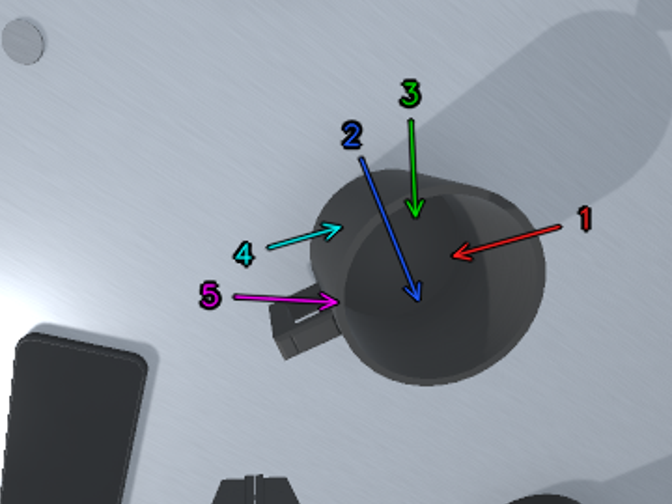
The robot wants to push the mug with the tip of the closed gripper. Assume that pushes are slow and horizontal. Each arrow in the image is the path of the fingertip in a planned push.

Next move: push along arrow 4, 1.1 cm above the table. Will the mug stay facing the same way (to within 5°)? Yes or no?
No
